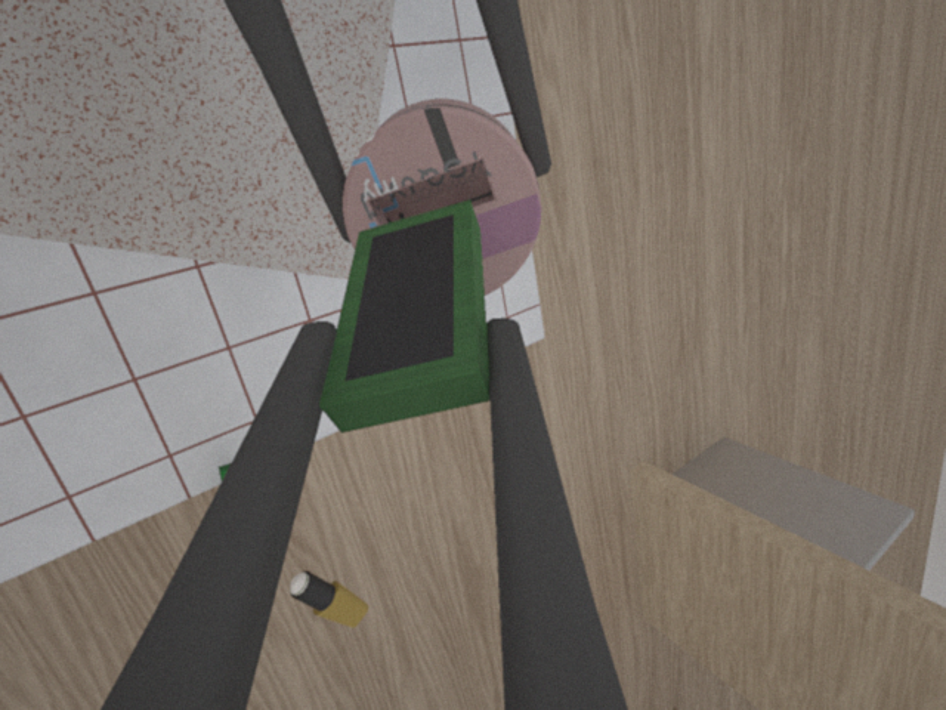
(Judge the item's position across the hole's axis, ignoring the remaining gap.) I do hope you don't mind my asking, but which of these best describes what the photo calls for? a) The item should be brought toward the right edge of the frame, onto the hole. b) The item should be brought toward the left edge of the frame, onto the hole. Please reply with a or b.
a
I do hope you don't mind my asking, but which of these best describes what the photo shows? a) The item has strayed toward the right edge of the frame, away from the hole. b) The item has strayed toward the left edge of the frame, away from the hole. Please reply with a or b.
b
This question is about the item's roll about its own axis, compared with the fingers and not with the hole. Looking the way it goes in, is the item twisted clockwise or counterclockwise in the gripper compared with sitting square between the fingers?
It's twisted counterclockwise in the gripper.
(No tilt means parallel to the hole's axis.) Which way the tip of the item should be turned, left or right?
It should be turned to the right.
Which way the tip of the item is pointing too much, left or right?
It points too much to the left.
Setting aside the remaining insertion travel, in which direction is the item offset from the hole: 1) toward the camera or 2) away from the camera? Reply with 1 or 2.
2
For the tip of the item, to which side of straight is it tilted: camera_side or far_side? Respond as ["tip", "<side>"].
["tip", "camera_side"]
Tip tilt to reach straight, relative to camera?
15° away from the camera.
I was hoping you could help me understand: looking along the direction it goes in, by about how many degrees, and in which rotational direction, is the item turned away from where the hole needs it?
2° clockwise
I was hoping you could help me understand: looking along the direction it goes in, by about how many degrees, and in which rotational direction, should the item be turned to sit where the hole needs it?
2° counterclockwise
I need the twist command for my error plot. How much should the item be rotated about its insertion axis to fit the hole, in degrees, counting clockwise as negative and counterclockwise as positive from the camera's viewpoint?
2°
